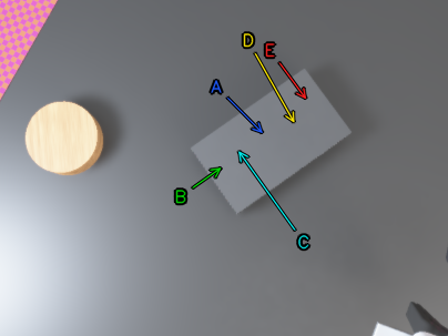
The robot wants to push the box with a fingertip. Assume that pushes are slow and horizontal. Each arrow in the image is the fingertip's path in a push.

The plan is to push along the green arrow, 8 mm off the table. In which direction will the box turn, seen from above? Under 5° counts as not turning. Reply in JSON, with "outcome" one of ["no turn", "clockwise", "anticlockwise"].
{"outcome": "no turn"}
